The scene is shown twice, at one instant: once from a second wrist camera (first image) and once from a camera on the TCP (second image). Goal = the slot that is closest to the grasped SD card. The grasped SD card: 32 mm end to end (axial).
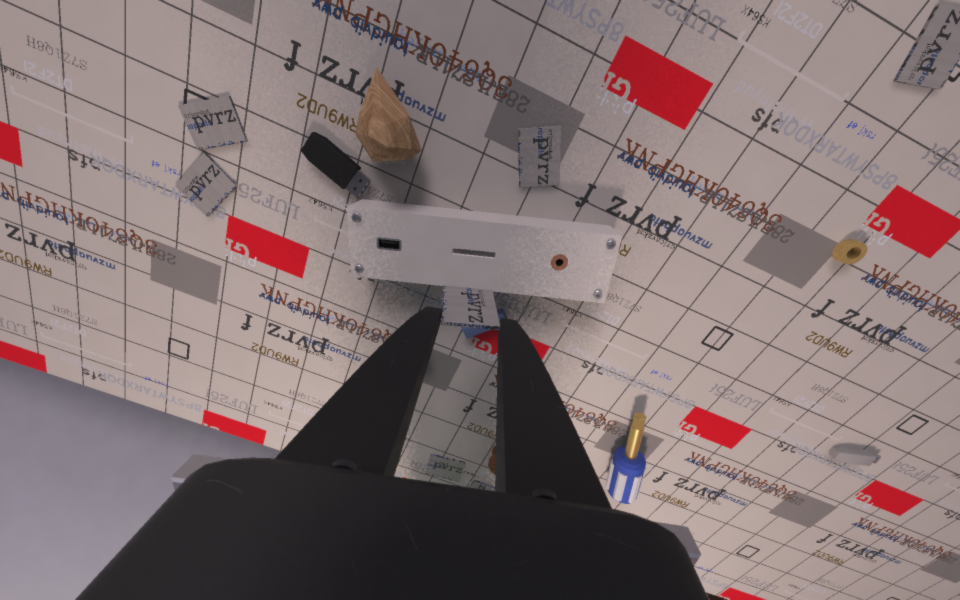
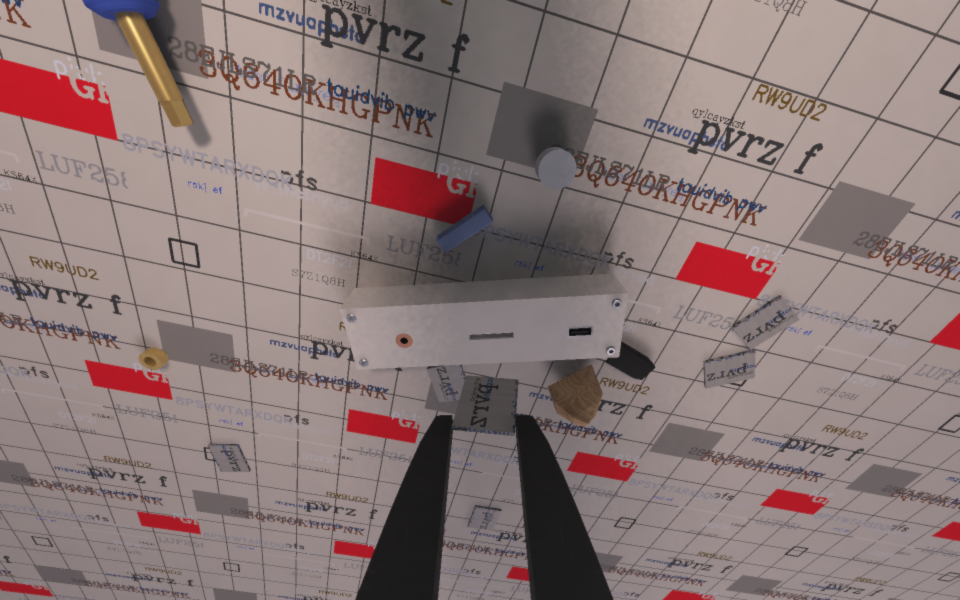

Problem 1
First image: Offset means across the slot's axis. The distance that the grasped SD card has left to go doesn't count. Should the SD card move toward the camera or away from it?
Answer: toward

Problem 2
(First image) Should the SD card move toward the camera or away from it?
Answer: toward

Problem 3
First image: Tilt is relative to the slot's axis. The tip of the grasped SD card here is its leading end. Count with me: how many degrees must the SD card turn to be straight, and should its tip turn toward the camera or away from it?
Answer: 3 degrees, away from the camera.

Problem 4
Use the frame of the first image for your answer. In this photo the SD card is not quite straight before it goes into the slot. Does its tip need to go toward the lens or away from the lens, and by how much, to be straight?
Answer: Away from the lens, 3°

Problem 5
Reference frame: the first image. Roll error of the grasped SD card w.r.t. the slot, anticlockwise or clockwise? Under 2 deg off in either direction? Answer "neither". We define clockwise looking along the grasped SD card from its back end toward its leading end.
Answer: clockwise

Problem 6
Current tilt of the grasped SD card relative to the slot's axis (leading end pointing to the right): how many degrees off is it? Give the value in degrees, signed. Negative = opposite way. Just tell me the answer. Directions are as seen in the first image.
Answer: -8

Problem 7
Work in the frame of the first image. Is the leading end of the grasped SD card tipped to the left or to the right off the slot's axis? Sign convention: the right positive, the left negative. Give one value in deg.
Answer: -8
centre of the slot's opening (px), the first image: [474, 253]
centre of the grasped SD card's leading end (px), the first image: [467, 289]
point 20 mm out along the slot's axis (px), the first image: [471, 264]
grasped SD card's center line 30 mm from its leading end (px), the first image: [470, 323]
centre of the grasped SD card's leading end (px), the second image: [492, 378]
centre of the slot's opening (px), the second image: [491, 336]
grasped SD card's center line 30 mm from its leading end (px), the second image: [483, 427]
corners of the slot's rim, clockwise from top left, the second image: [469, 335], [512, 333], [513, 337], [469, 339]
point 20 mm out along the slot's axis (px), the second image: [491, 358]
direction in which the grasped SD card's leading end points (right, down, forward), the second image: [0.14, -0.42, 0.89]
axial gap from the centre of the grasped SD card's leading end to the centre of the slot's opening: 41.8 mm
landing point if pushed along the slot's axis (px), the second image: [490, 328]
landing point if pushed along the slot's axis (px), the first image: [473, 261]

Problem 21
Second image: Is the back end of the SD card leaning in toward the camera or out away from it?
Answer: toward

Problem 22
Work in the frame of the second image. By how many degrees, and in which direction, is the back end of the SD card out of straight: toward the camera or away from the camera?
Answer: 3°, toward the camera
